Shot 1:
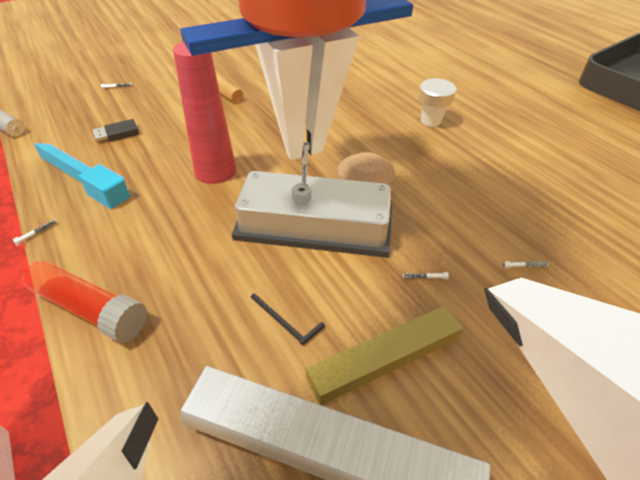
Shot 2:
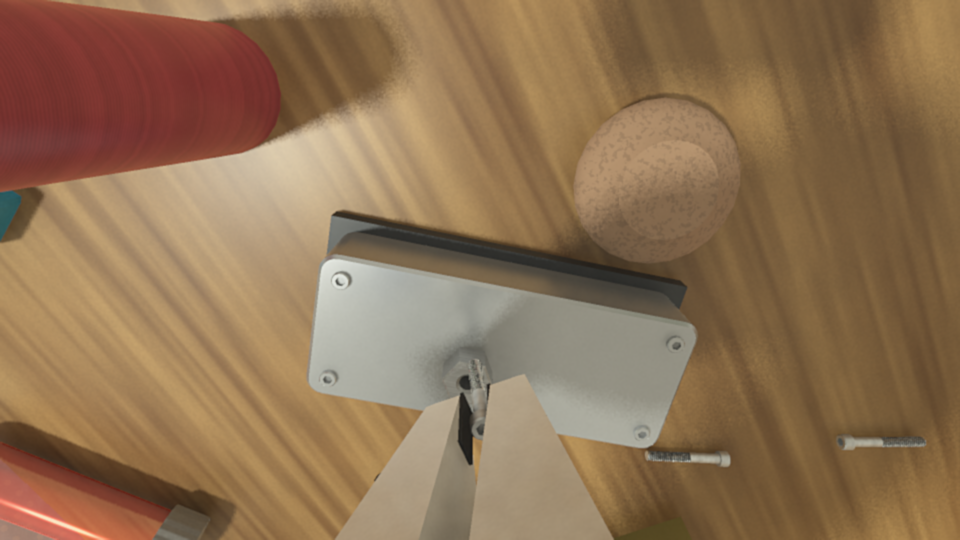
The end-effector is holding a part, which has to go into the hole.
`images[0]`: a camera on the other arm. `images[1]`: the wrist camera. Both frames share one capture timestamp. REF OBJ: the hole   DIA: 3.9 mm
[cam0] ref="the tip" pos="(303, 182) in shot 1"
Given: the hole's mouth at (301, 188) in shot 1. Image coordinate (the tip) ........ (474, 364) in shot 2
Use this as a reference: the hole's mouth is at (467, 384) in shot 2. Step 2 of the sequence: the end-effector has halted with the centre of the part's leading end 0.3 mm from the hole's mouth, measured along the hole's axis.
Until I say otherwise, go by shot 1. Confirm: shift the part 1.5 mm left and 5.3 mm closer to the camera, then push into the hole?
Not yet. Swing the part's rear end 3.2° left and 4.3° closer to the camera, pivoting on its tip. Then make that move, and guide it straight in.
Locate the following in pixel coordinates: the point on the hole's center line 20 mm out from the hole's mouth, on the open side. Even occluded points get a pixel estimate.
(300, 160)
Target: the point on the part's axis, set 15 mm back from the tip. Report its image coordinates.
(305, 160)
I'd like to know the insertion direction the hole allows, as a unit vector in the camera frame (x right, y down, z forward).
[0.00, 0.69, 0.72]
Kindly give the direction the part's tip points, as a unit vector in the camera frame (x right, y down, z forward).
[-0.05, 0.74, 0.67]
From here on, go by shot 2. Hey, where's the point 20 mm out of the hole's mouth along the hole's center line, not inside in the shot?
(466, 442)
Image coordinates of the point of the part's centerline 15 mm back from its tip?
(479, 398)
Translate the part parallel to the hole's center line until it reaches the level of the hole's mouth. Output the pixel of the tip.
(474, 364)
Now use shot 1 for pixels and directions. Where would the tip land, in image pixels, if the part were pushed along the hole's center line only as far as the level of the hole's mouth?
(304, 182)
